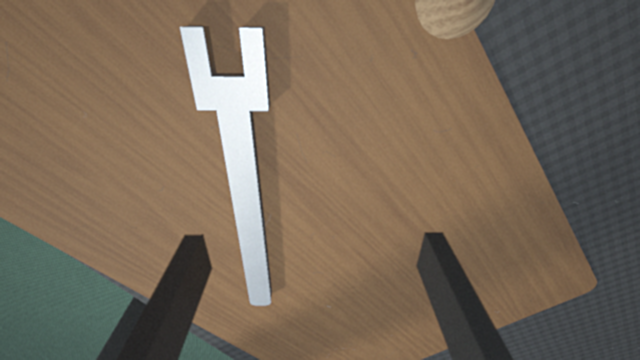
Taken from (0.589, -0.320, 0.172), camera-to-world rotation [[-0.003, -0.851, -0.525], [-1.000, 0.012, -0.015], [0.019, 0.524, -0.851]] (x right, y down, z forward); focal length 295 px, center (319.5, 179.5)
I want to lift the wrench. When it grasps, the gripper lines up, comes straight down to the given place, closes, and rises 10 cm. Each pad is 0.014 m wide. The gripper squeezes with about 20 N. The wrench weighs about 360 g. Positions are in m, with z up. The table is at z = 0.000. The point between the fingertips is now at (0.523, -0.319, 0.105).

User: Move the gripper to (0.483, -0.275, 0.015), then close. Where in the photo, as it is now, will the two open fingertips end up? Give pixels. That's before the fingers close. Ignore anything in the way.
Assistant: (194, 193) and (296, 193)

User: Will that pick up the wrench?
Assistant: No

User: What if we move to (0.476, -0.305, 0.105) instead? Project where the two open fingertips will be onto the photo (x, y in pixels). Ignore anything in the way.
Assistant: (196, 336) and (361, 334)

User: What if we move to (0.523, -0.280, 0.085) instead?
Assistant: (118, 210) and (297, 209)

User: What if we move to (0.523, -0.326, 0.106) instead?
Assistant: (229, 252) and (441, 249)

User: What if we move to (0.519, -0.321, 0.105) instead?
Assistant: (216, 258) and (420, 256)
